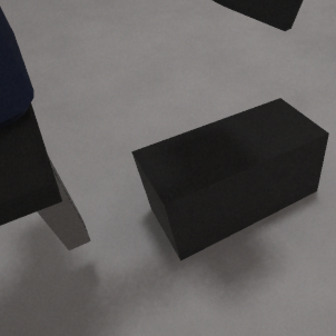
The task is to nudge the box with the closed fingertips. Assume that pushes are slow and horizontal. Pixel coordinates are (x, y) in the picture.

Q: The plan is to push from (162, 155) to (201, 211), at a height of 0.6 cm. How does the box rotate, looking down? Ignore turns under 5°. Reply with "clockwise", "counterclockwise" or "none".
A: counterclockwise
